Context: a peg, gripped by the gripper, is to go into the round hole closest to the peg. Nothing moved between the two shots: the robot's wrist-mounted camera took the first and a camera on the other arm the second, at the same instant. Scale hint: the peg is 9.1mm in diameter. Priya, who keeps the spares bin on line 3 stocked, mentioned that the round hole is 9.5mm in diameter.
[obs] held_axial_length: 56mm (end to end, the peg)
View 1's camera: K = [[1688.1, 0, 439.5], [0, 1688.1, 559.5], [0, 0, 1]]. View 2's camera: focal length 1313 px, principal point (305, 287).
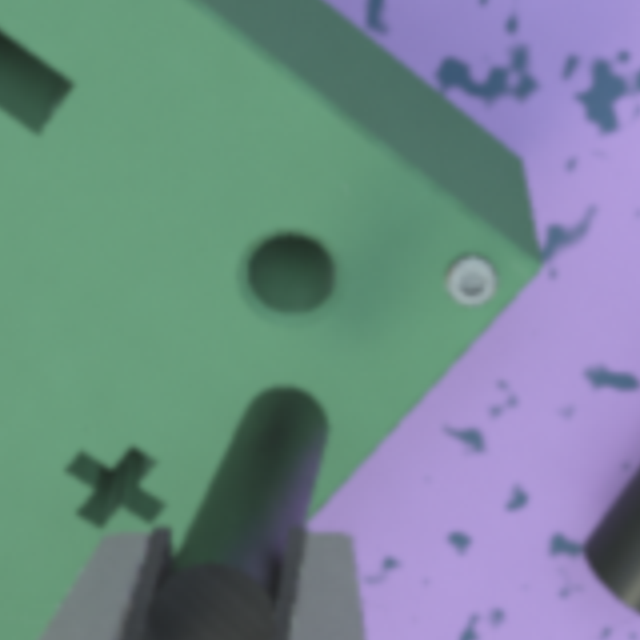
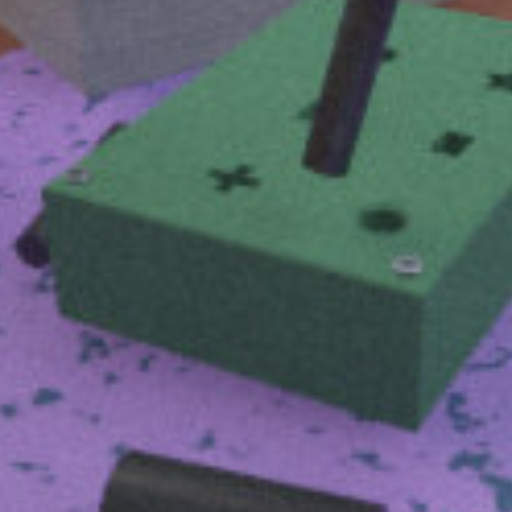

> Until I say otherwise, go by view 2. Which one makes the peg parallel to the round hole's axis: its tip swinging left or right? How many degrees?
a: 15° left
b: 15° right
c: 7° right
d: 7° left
b
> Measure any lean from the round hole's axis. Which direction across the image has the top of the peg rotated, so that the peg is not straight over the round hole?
Right
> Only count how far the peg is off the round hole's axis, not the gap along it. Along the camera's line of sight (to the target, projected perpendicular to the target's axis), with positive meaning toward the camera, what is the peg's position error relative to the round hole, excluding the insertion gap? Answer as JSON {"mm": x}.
{"mm": 2.0}
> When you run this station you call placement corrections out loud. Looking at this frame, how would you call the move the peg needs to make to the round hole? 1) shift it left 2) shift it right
2
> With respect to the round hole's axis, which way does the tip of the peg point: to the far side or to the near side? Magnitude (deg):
6° to the near side
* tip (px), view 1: (285, 428)
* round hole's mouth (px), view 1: (291, 278)
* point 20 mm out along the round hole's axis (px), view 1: (282, 367)
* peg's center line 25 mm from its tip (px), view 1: (259, 497)
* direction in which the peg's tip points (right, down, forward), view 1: [0.01, -0.32, 0.95]
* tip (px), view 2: (324, 166)
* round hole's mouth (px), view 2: (382, 217)
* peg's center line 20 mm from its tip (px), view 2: (353, 66)
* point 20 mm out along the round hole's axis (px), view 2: (385, 123)
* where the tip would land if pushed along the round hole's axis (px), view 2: (324, 222)
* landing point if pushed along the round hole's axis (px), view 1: (290, 372)
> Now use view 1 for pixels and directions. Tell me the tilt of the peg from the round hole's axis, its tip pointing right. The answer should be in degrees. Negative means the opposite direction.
4
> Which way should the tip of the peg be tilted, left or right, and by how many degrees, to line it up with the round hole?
Left, 4 degrees
